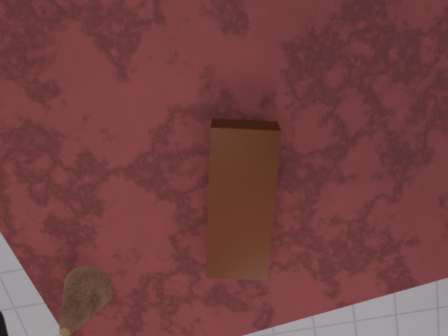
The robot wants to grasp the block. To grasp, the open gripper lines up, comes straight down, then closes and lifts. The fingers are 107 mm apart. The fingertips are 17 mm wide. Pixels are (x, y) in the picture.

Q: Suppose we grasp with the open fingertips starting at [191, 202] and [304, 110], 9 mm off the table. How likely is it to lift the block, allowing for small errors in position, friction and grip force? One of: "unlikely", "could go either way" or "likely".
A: could go either way
